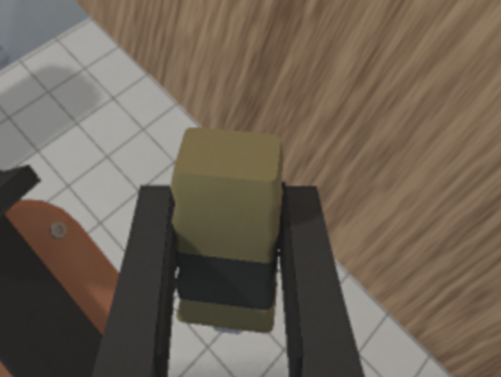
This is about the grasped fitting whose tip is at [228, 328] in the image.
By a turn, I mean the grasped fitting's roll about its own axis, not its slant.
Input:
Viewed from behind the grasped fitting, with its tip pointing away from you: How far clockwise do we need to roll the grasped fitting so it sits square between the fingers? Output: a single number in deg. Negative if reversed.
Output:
-8
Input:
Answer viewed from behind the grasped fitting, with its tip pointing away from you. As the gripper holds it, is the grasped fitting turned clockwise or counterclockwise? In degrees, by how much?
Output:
Clockwise, 8 deg
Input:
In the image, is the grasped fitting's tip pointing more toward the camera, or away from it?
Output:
Away
